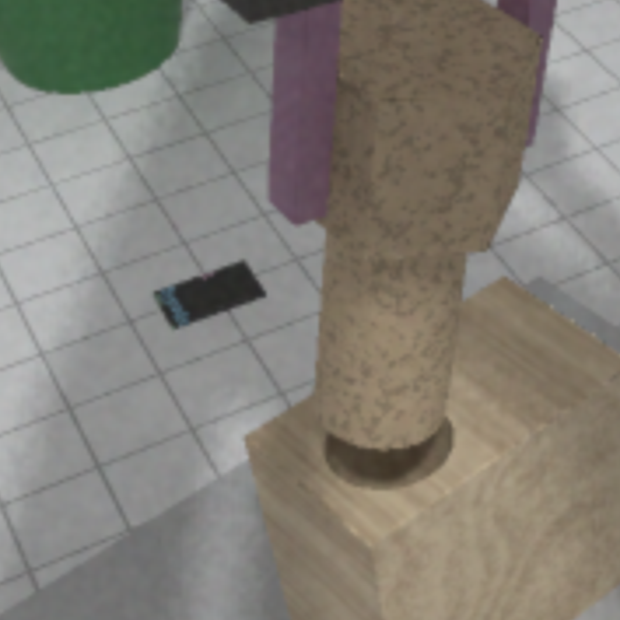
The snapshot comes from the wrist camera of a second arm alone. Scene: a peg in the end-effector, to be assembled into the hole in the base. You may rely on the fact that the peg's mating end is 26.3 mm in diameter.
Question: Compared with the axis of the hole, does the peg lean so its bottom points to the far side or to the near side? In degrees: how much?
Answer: 0°

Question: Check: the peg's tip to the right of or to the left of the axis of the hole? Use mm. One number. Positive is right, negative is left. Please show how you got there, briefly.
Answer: Bottom at [380, 403], hole at [389, 442]
Gap along the axis ≈ 10.1 mm
Pushed straight in, it lands at [386, 438]
Its miss has a component of 2.4 px left
Scale that way ≈ 4.96 px/mm
Offset = 2.4 / 4.96 = 0.5 mm
=> -0.5
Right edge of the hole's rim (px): [453, 430]
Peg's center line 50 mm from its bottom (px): [401, 199]
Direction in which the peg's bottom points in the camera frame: [-0.16, 0.75, 0.64]
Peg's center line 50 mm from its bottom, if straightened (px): [344, 204]
